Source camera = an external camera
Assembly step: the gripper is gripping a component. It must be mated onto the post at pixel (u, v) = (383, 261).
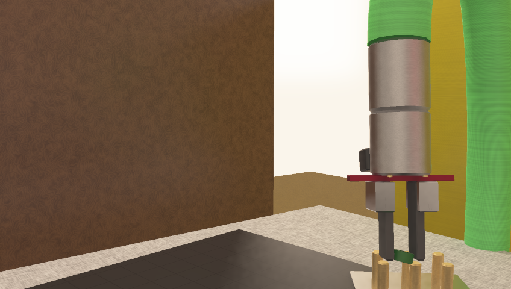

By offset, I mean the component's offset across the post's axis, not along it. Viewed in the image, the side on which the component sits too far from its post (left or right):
Right

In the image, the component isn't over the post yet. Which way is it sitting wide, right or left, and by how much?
Right, 16.8 mm

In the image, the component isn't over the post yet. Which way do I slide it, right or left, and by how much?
Left, 16.8 mm

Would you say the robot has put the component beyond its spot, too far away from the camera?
No

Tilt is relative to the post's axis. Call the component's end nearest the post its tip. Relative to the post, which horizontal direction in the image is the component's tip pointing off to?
Left

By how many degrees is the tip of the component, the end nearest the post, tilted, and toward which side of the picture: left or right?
10° to the left

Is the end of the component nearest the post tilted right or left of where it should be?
left

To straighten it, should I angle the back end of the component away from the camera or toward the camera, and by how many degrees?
Toward the camera, 15 degrees

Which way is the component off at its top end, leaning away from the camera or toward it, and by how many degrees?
Away from the camera, 15°
